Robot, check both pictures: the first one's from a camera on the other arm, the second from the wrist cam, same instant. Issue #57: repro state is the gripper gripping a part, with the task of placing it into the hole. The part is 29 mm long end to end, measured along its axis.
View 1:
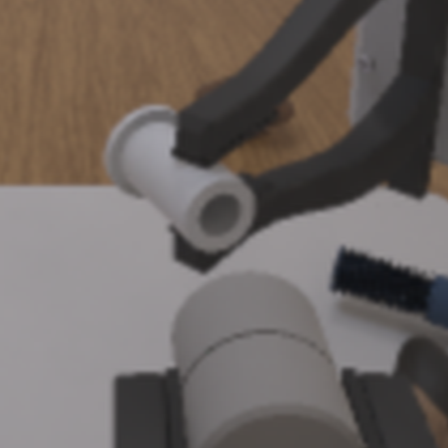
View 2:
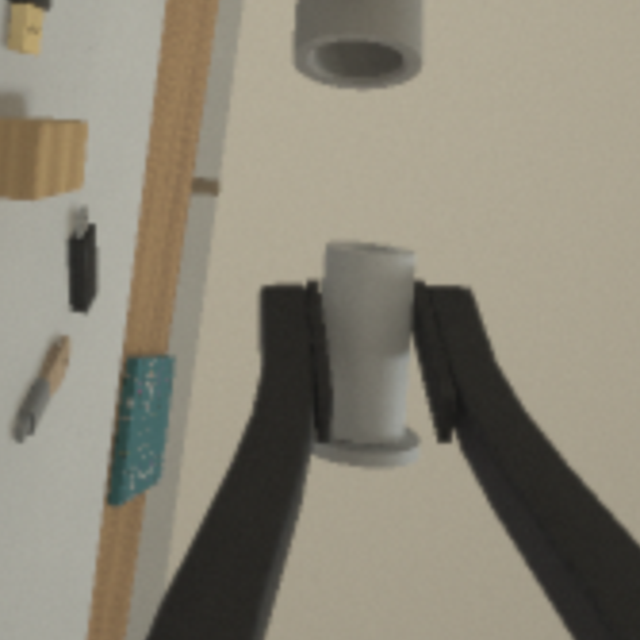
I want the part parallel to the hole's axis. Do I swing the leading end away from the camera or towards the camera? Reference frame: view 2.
Away

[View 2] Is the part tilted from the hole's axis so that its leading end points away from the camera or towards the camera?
Towards

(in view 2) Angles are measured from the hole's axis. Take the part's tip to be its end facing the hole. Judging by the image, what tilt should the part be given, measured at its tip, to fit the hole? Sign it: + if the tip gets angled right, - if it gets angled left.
-2.5°

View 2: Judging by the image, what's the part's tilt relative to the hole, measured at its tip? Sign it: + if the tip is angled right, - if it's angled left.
2.5°
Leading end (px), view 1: (220, 215)
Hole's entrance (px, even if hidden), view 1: (245, 335)
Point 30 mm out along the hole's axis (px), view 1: (220, 234)
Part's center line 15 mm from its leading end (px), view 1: (180, 179)
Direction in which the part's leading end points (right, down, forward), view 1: [0.40, 0.28, -0.87]
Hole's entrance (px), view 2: (356, 63)
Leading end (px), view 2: (370, 248)
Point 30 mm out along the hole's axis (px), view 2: (350, 237)
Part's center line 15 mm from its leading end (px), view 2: (363, 348)
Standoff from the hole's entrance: 3.14 cm
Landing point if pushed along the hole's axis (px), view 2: (374, 64)
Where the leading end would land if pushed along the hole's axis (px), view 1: (245, 318)

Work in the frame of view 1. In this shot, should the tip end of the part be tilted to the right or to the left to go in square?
It should be tilted to the left.
